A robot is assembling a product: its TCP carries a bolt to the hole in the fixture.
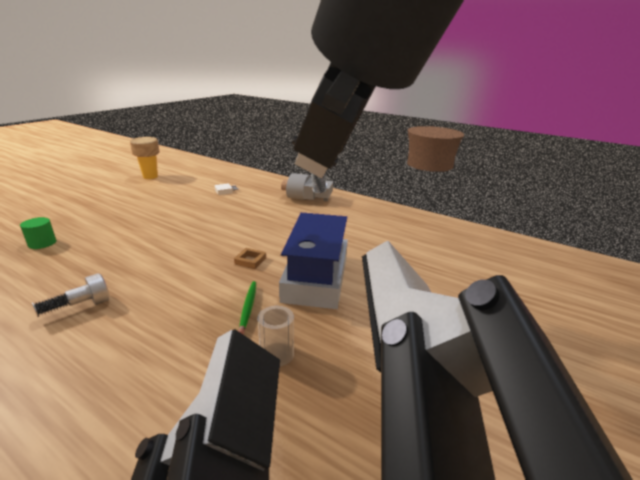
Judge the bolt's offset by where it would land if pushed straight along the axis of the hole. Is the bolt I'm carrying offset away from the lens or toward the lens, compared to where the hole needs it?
It's offset away from the lens.

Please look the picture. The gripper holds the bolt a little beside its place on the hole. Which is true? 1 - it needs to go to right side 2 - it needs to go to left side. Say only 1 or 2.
2

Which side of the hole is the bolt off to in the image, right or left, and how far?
Right, 7.7 mm

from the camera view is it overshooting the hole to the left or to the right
to the right

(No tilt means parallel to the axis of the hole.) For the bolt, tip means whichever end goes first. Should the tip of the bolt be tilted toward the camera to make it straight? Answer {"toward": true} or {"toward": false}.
{"toward": true}
